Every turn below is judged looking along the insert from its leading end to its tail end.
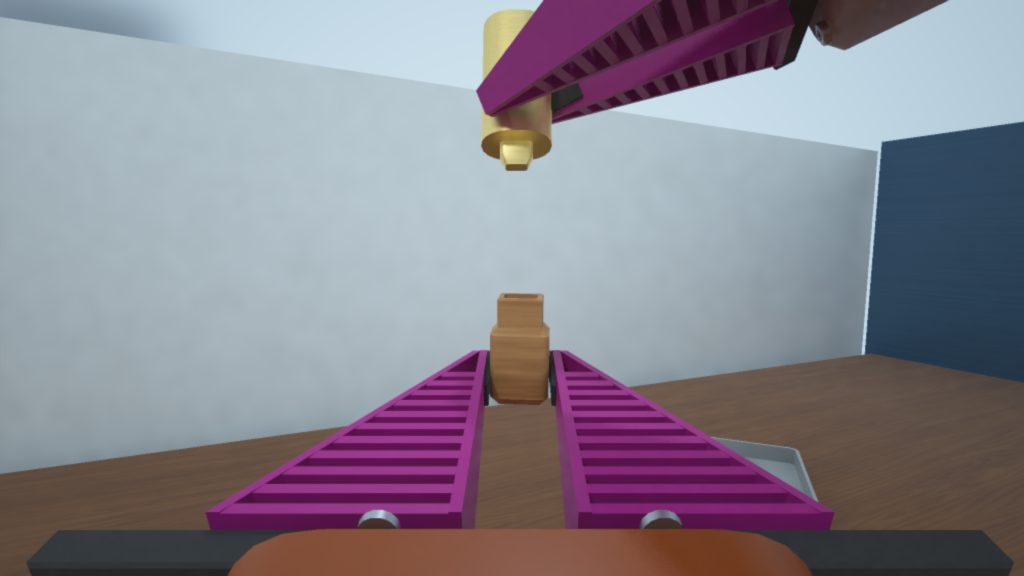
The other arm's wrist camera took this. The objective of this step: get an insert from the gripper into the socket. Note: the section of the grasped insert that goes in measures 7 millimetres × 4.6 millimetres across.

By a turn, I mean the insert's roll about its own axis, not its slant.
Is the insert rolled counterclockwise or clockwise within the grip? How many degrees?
Clockwise, 24 deg
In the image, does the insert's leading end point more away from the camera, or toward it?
Toward
